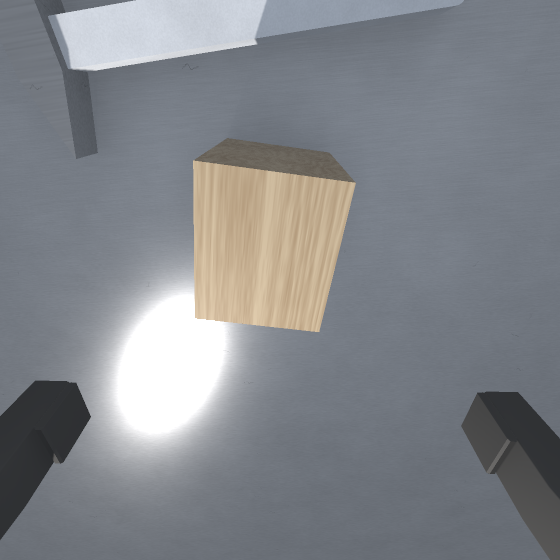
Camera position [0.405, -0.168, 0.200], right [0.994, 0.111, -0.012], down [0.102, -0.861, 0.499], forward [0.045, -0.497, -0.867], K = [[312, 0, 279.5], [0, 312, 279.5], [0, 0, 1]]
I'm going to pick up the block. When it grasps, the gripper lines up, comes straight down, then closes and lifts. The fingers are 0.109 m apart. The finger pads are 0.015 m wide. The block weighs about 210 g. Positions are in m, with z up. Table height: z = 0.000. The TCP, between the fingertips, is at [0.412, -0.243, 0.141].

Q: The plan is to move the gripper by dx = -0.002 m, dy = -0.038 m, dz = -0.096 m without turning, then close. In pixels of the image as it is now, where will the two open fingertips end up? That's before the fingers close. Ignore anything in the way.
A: [181, 309] and [359, 314]

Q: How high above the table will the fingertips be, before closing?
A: 0.045 m

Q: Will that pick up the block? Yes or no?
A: No

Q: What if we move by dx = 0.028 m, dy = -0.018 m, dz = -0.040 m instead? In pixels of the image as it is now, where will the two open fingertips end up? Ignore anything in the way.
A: [212, 356] and [467, 362]

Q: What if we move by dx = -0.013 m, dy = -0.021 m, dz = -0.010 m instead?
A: [74, 413] and [392, 421]

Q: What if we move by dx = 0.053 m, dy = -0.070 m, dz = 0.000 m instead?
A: [252, 526] and [523, 532]

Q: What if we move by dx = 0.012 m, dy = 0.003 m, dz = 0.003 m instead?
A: [120, 405] and [519, 415]

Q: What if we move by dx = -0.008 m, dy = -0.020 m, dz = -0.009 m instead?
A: [87, 416] and [407, 423]

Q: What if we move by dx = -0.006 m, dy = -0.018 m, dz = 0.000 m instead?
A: [76, 436] and [425, 444]

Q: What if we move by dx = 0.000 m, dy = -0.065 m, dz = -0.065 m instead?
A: [170, 382] and [362, 386]

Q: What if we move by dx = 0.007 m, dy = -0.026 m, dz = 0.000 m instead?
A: [123, 454] and [456, 463]
